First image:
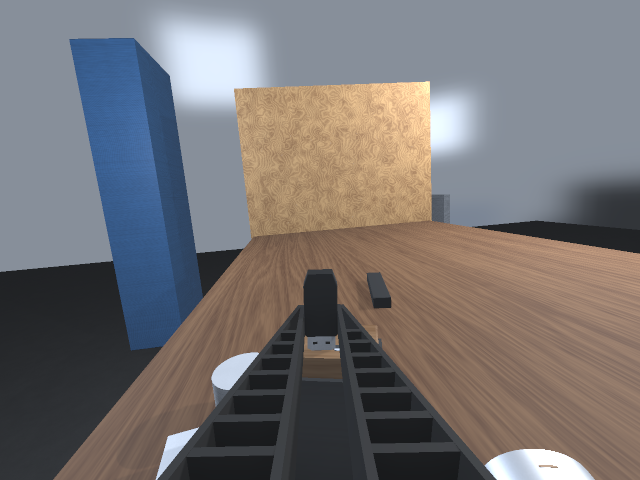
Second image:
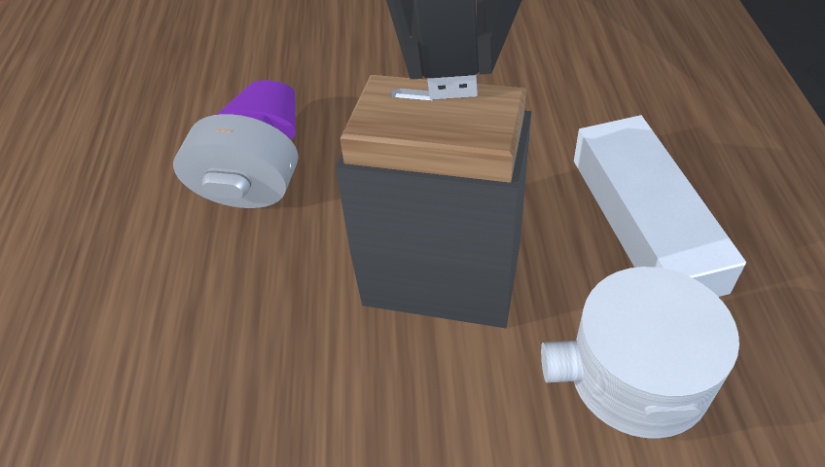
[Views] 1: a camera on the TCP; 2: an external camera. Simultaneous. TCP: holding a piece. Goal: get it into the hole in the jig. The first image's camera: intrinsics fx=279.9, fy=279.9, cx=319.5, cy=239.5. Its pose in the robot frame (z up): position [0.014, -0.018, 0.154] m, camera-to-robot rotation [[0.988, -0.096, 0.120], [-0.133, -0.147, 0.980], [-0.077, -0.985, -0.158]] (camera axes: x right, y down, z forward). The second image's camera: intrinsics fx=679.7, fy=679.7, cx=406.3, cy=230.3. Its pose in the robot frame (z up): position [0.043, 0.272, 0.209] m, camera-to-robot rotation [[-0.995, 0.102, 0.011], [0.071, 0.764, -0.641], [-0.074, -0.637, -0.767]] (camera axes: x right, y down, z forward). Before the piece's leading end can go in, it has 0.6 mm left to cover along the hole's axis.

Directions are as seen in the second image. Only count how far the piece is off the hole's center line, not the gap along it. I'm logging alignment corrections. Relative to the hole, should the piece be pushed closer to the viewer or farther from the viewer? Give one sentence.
It should be pushed farther from the viewer.

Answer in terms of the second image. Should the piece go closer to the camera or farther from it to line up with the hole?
Farther

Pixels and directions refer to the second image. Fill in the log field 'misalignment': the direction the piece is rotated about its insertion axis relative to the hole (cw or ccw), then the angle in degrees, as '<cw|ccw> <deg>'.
ccw 10

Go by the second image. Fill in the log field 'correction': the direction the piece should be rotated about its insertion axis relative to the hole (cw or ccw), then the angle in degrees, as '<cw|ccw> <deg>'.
cw 10

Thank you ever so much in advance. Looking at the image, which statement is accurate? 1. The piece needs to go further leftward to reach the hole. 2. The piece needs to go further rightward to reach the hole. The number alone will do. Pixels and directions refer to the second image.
1

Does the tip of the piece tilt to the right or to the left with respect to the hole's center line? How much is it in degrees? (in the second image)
Right, 4 degrees

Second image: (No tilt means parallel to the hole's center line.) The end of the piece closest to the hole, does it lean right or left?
It leans right.

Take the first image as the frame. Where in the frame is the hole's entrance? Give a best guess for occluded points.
[345, 348]

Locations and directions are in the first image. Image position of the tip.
[321, 347]

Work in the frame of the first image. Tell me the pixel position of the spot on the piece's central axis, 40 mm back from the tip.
[320, 272]

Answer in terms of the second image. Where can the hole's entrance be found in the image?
[413, 94]

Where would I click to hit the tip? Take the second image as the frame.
[453, 94]

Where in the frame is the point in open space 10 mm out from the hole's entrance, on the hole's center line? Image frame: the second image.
[412, 65]

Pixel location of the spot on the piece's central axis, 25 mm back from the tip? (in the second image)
[446, 17]

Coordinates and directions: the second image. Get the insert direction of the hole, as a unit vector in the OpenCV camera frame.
[0.06, 0.69, 0.72]

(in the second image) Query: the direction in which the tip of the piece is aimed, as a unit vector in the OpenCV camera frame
[0.13, 0.69, 0.72]

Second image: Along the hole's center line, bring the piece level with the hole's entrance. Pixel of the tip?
[453, 95]

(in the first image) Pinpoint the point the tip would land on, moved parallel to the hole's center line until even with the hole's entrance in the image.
[321, 348]
